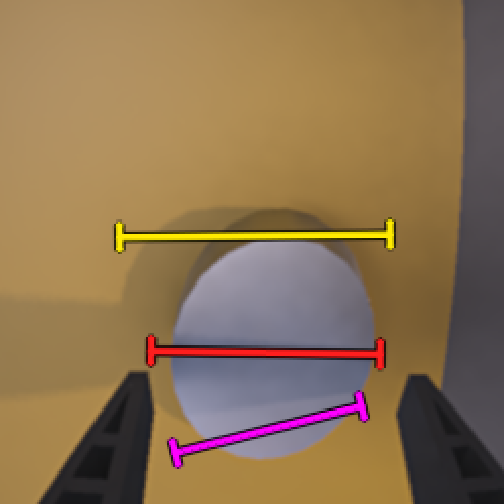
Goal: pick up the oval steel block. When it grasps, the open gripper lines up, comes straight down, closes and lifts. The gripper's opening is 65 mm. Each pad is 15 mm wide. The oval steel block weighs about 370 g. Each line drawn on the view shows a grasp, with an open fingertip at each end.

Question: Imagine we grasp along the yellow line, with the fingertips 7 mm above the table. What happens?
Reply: It slips out as the fingers close.
